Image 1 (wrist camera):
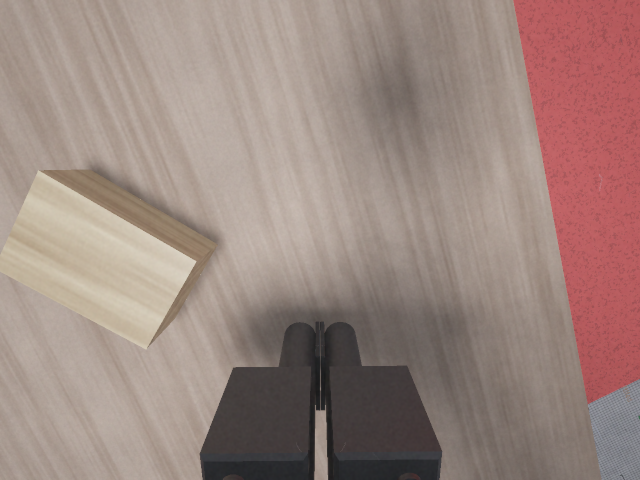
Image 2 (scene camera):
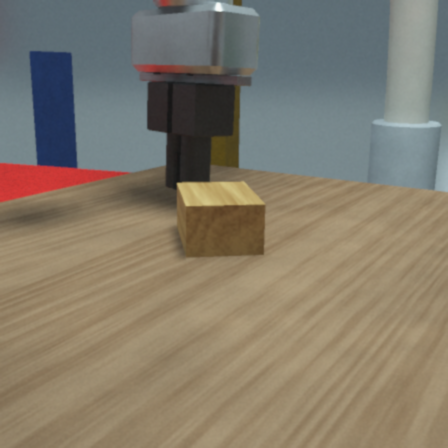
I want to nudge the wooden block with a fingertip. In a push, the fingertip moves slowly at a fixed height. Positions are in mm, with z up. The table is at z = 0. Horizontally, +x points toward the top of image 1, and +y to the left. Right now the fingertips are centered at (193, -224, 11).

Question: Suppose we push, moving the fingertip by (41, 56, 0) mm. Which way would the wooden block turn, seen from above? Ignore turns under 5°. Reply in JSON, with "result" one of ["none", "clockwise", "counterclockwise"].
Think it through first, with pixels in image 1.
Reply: The push goes from (320, 345) to (174, 247).
In image 1, it goes mostly left.
The center of mass is at (116, 255).
The push's line passes above the center of mass.
Pushing left, above the center of mass, turns it counterclockwise.
Answer: {"result": "counterclockwise"}

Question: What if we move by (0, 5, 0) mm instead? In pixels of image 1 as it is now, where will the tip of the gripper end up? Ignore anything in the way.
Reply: (307, 345)
